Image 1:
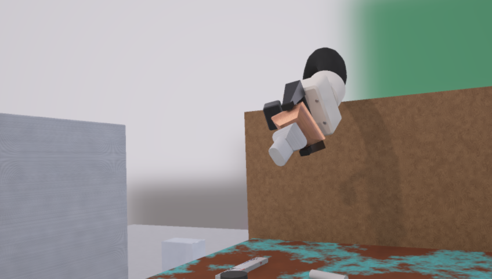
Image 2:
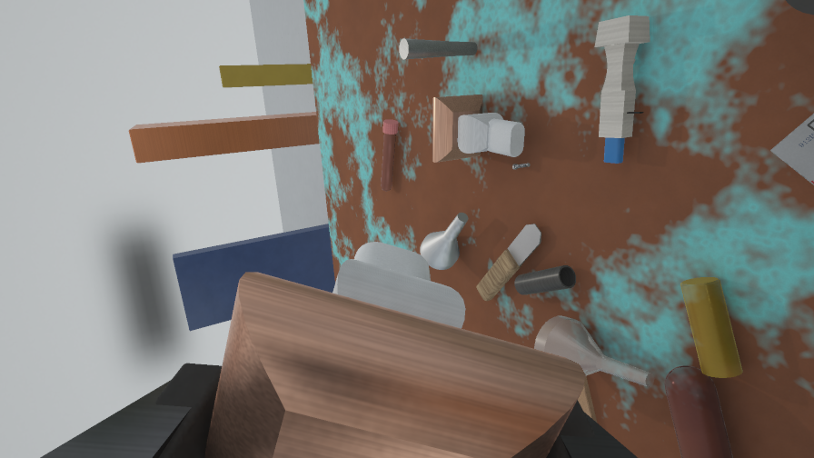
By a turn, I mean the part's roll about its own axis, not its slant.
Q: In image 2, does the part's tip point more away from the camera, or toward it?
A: Away

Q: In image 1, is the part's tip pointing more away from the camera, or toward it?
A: Toward

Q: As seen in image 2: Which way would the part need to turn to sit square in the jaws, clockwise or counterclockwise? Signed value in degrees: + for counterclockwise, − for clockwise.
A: 12
